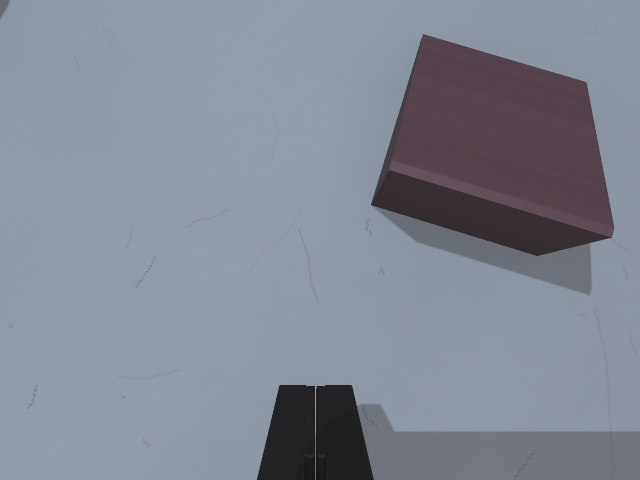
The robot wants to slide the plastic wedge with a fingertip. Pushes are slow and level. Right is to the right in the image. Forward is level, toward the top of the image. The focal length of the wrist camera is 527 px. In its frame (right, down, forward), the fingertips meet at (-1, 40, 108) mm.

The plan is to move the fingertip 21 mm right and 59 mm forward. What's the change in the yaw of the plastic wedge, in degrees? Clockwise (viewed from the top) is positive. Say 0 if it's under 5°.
31

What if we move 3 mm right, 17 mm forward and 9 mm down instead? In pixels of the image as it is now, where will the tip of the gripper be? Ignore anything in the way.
(330, 344)

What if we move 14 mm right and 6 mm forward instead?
(381, 402)

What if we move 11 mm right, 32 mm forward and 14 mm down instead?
(363, 282)
